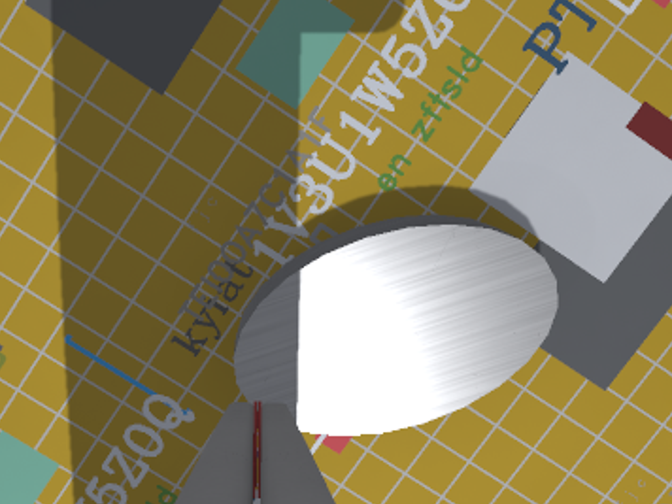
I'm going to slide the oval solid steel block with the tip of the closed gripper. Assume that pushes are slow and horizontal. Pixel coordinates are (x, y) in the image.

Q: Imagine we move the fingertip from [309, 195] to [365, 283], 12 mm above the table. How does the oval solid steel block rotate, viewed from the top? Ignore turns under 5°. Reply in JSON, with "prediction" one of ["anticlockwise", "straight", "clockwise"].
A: {"prediction": "straight"}

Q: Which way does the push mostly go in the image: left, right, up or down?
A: down
